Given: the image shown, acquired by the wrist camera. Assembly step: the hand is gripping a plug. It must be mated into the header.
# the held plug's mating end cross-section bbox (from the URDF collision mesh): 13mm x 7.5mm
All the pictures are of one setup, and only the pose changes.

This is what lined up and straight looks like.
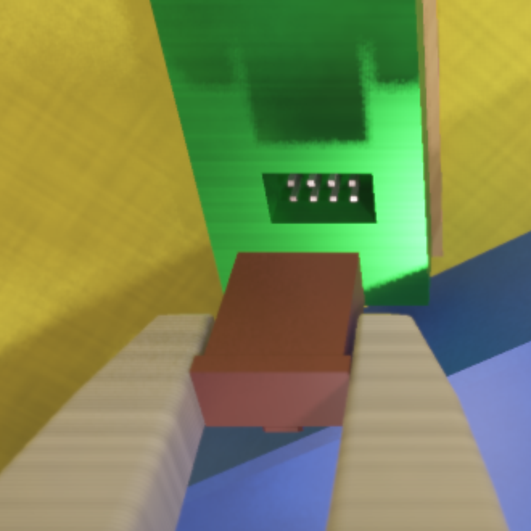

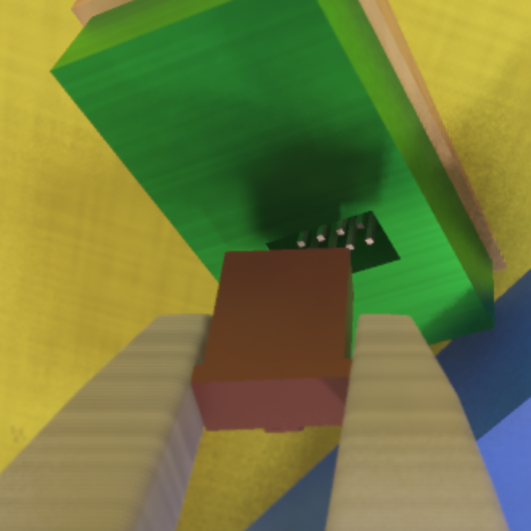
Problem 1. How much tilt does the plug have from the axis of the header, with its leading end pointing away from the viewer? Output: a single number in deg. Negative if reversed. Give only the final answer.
-3

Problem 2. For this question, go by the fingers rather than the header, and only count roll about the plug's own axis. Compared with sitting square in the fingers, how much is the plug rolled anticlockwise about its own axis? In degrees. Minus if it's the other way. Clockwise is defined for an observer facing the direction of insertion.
-2
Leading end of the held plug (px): [291, 271]
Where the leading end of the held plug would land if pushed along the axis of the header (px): [297, 246]
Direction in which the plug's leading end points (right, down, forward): [-0.07, -0.68, 0.73]

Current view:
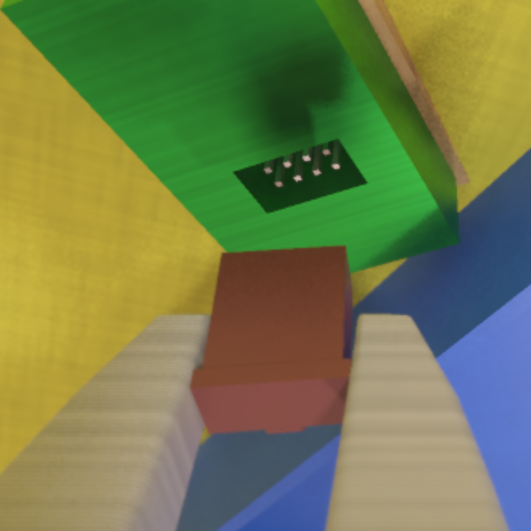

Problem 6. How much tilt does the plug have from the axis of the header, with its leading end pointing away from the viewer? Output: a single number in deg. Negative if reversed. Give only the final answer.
3

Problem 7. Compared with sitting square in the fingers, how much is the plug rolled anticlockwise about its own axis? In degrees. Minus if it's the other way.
0

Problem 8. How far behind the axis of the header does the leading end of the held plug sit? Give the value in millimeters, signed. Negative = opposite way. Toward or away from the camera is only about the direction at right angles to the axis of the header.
3.2
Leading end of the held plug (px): [289, 269]
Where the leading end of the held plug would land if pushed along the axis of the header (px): [297, 196]
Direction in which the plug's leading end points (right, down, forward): [-0.09, -0.70, 0.71]

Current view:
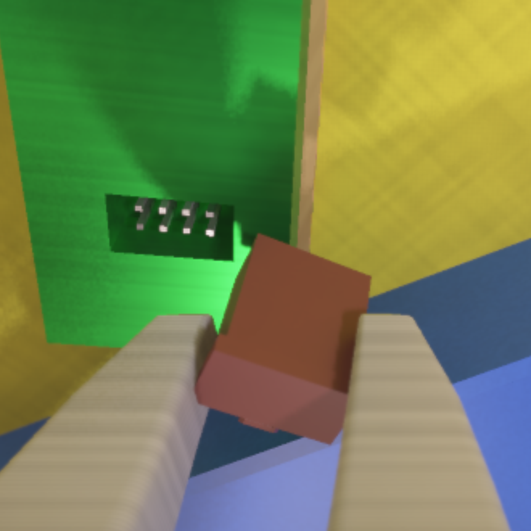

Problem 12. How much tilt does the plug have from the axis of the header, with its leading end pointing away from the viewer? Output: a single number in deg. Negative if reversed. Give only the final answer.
-5

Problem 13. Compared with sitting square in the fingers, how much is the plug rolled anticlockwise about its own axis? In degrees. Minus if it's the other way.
-28
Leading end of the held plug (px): [303, 275]
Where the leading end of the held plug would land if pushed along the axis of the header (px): [306, 258]
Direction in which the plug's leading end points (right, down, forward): [0.00, -0.61, 0.79]

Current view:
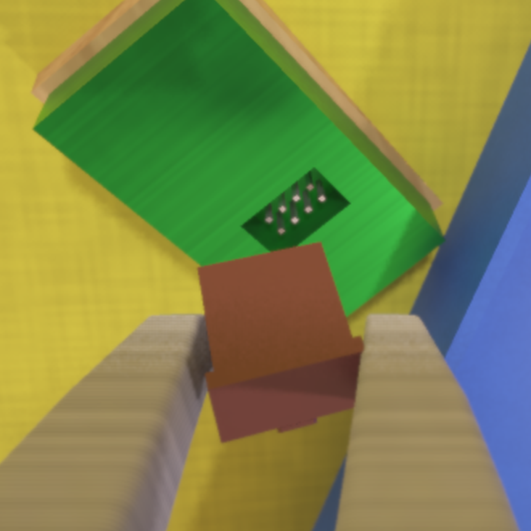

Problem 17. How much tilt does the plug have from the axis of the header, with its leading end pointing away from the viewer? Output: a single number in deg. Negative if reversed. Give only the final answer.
-10

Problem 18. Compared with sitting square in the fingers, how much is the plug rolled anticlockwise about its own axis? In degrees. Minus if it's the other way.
-2

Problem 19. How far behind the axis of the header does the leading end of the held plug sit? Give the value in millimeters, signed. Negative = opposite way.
-6.6
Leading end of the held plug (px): [264, 277]
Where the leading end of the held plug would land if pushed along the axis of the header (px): [257, 175]
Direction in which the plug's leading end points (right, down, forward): [-0.34, -0.59, 0.73]

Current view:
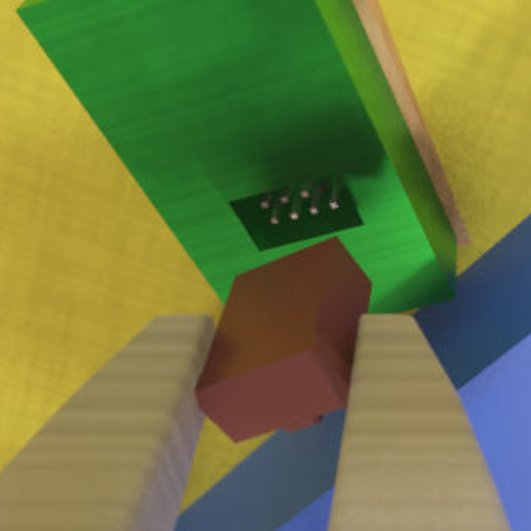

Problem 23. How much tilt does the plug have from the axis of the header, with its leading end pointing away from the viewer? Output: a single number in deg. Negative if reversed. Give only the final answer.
2

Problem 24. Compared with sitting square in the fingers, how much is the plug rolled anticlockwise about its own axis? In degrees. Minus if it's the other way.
26

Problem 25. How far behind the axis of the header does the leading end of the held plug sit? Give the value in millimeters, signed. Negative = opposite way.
3.4
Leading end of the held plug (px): [304, 277]
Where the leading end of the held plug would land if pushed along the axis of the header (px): [313, 240]
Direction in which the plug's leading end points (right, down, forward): [0.01, -0.59, 0.81]

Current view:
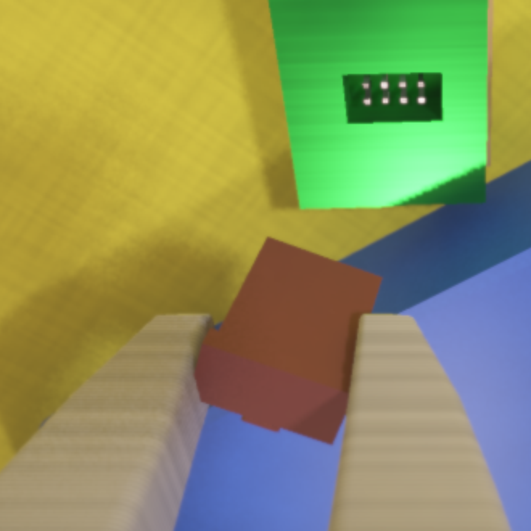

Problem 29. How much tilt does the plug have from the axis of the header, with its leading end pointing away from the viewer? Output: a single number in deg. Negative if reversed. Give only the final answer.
1

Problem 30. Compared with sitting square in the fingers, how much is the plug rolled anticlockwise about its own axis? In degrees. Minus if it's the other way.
-20

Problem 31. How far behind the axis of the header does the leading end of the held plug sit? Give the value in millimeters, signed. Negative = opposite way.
5.8
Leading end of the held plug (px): [317, 279]
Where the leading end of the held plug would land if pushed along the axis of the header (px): [338, 128]
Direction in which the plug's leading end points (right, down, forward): [0.12, -0.56, 0.82]
